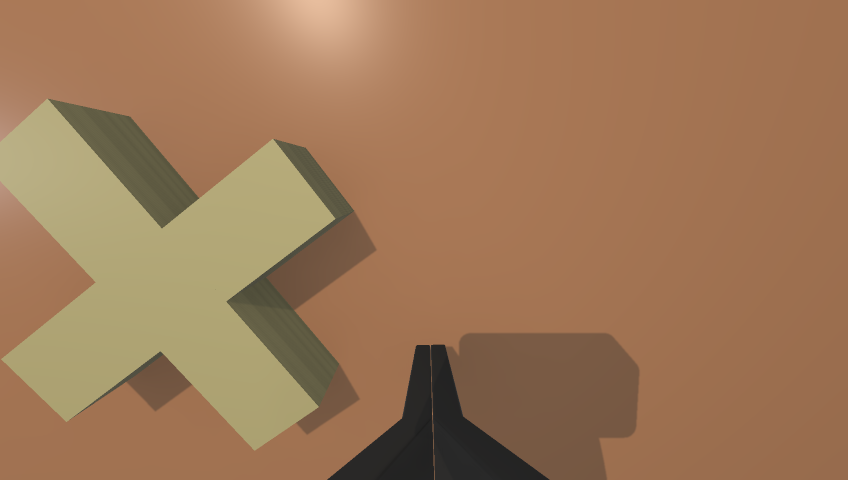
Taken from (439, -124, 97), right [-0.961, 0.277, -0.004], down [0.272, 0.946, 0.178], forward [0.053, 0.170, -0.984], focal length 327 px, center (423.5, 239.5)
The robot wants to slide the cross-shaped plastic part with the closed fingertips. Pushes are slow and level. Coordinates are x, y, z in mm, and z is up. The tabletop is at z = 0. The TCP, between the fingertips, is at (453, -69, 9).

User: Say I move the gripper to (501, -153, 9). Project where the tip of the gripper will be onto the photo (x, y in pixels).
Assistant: (165, 135)

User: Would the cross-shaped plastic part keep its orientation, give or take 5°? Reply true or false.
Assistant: false

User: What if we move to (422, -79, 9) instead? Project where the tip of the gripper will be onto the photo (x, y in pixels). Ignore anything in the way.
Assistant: (528, 318)
